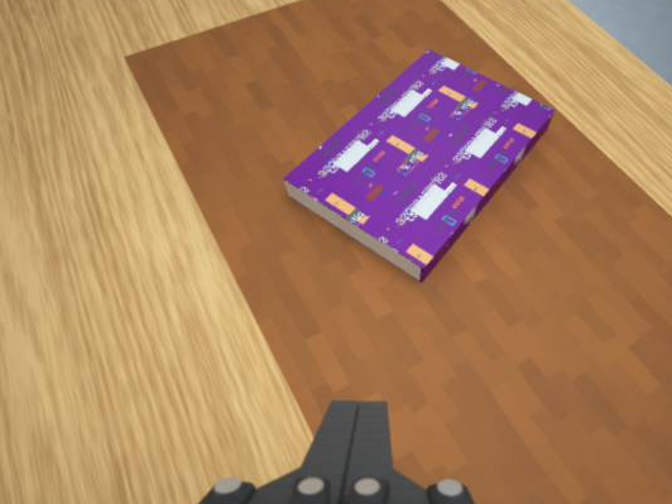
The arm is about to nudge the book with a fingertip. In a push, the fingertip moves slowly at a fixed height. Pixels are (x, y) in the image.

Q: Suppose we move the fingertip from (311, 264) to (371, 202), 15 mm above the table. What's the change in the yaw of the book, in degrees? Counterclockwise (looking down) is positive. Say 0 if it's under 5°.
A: 0
